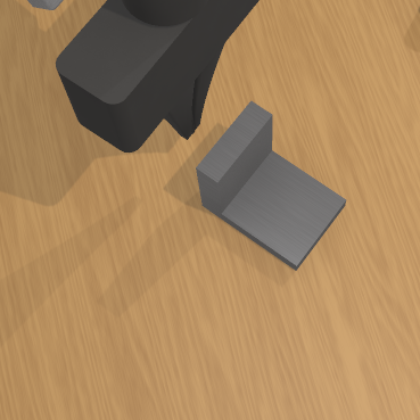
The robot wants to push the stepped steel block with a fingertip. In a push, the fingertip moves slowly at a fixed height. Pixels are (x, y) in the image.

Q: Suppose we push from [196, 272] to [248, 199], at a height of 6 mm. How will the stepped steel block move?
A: It slides along with almost no turn.
